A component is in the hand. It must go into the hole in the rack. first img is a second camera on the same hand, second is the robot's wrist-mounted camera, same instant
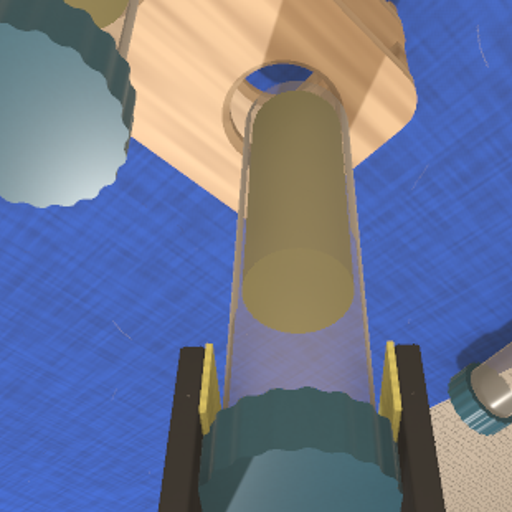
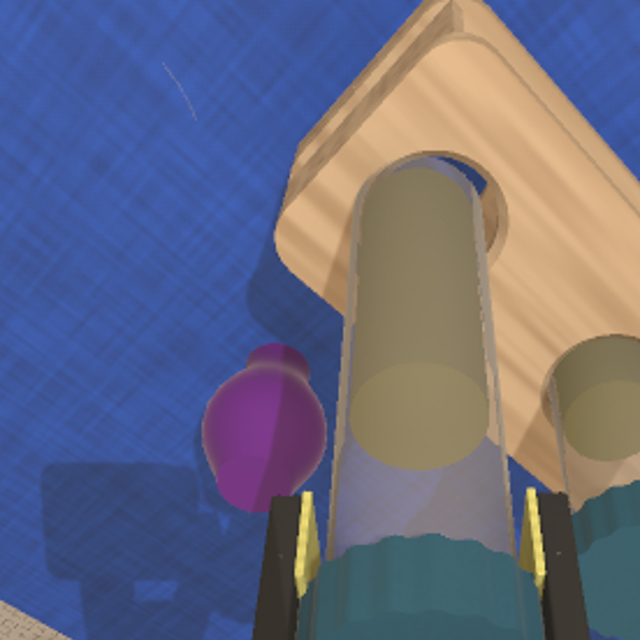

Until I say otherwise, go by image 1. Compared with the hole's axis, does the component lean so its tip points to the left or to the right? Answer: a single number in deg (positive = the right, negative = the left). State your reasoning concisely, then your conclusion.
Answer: Tip at (296, 129)
50 mm back along its center line: (297, 255)
If it were straight, that would be at (301, 269)
The difference has a component of 3.4 px to the left
At about 4.79 px/mm, that's 3.4 / 4.79 = 0.7 mm
Its tail end leans asin(0.7 / 50) = 1° that way, so its tip points to the right
So: 1
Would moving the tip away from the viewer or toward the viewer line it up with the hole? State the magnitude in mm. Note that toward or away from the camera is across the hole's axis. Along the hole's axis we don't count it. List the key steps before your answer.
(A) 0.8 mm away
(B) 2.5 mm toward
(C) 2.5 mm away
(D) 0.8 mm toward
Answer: Image 1: tip at (296, 129), hole at (282, 118)
Image 2: tip at (417, 217), hole at (433, 226)
Let g be the gap along the axis, d the offset away from image 1's camera, and s the offset to the right in image 1
s ≈ 3.3 mm
In image 1 it looks 2.6 mm out along the axis: 0.55 g + 0.84 d - 0.01 s = 2.6
In image 2 it looks -1.8 mm out along the axis: 0.42 g - 0.91 d = -1.8
Solving: g = 1.0 mm, d = 2.5 mm
So: B
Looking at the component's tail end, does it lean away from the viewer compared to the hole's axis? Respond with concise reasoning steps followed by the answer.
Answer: If it were straight, the component would be seen about 34° from end-on
It's seen about 29° from end-on
Its tail end leans 34 - 29 = 5° toward the viewer, so its tip points away from the viewer
So: no
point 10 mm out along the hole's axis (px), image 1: (283, 142)
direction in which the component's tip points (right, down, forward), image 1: [0.01, -0.76, 0.66]
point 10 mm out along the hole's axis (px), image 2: (434, 249)
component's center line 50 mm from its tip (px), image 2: (418, 372)
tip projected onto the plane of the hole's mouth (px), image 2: (417, 214)
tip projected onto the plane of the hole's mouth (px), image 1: (296, 126)
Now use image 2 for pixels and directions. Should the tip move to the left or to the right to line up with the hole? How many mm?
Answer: right, 3.4 mm
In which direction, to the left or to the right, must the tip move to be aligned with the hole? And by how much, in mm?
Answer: right, 3.4 mm
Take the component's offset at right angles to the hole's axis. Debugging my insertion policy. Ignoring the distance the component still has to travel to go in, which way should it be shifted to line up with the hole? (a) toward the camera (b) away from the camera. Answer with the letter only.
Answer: b
